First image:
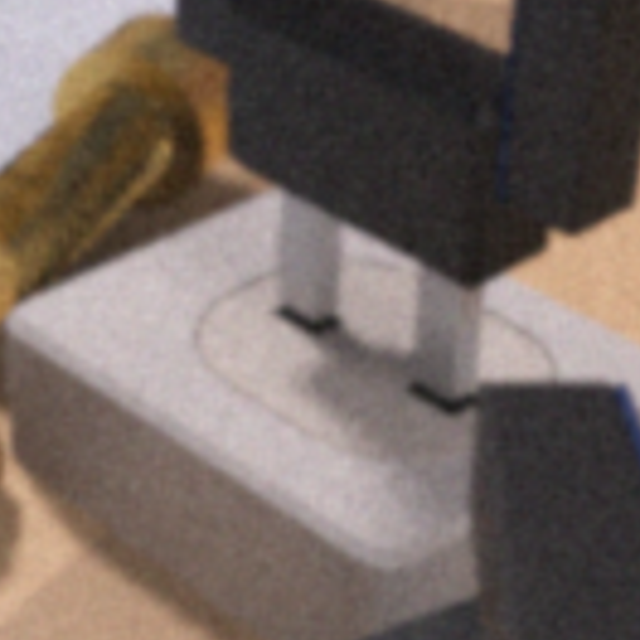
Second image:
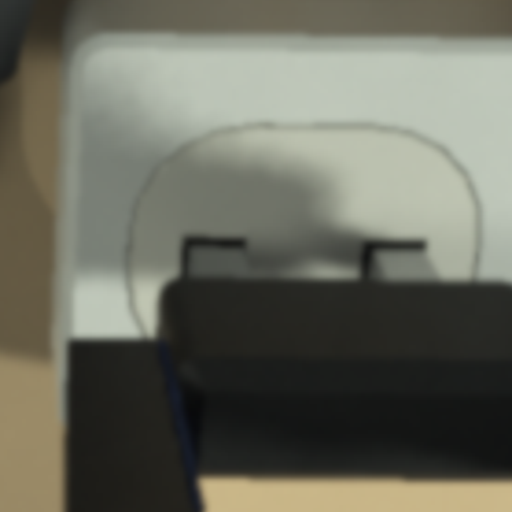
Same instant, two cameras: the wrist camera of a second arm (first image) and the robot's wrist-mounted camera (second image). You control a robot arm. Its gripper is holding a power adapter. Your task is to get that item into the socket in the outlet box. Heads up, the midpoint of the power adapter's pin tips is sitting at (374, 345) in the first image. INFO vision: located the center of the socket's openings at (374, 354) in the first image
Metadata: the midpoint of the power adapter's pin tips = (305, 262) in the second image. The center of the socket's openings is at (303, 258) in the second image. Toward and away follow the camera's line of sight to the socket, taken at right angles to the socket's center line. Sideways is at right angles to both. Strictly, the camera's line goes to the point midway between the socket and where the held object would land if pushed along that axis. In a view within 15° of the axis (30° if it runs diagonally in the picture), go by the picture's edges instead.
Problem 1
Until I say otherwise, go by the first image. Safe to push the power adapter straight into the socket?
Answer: Yes. It's lined up and straight, so push it straight in.
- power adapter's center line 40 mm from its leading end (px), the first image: (391, 35)
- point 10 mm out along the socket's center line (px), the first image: (378, 281)
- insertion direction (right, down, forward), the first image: [0.00, 0.85, 0.52]
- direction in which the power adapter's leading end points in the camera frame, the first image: [-0.01, 0.85, 0.52]
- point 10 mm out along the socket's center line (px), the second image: (318, 293)
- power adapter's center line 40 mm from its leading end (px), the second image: (377, 427)
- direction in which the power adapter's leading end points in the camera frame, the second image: [0.00, -0.41, 0.91]
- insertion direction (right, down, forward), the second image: [-0.01, -0.40, 0.92]
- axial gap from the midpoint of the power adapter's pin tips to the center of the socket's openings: 1.3 mm
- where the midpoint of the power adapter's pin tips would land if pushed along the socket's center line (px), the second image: (303, 258)
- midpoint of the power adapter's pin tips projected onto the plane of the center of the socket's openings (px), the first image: (373, 354)
